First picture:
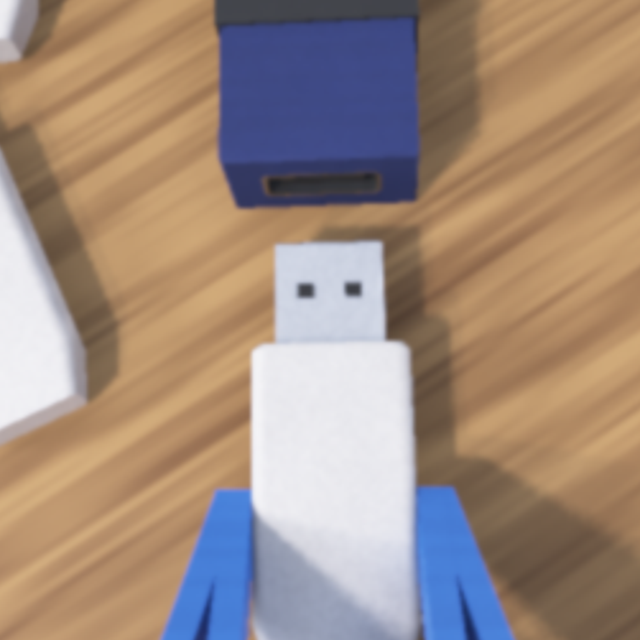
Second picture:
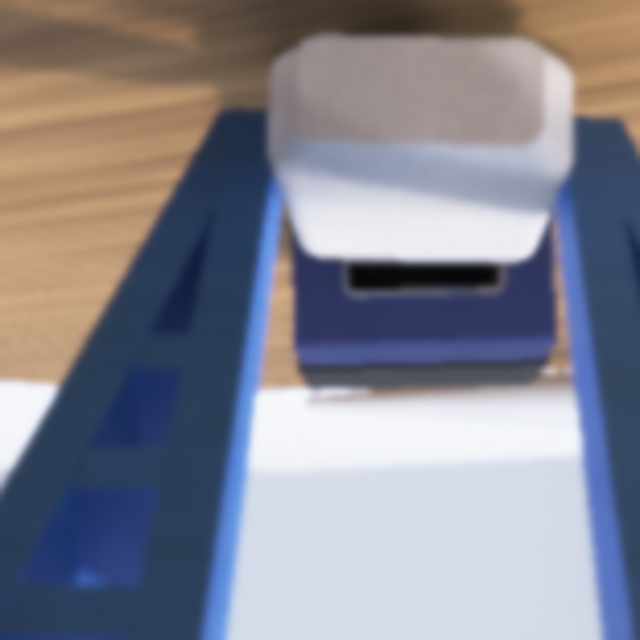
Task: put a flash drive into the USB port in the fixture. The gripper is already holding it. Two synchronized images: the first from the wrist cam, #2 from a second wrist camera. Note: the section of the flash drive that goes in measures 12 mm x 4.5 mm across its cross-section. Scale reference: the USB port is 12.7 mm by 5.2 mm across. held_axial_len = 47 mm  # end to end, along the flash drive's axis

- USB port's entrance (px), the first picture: (322, 184)
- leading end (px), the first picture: (328, 248)
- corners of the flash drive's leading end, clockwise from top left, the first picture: (274, 242), (382, 240), (380, 253), (276, 255)
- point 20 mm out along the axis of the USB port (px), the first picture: (324, 353)
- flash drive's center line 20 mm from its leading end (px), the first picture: (332, 421)
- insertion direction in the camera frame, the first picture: [-0.01, -0.96, 0.28]
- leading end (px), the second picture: (417, 234)
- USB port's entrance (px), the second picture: (423, 258)
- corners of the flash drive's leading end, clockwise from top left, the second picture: (342, 204), (493, 208), (493, 263), (341, 260)
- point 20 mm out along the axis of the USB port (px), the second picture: (427, 219)
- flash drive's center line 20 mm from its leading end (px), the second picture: (418, 186)
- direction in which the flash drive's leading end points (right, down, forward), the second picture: [0.00, 0.17, 0.99]
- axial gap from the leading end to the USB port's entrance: 7 mm
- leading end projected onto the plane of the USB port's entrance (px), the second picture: (416, 248)
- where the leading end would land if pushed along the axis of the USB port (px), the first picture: (327, 186)
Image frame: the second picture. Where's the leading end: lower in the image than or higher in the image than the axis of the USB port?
higher
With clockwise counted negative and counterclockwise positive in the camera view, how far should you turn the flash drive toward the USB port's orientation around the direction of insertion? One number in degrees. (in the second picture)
+3°
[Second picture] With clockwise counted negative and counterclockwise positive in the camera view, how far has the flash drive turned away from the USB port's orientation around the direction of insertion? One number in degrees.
-3°
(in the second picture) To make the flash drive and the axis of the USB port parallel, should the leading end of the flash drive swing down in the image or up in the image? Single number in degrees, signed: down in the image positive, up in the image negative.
0
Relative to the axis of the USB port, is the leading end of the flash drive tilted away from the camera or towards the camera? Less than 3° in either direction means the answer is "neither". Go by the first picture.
neither
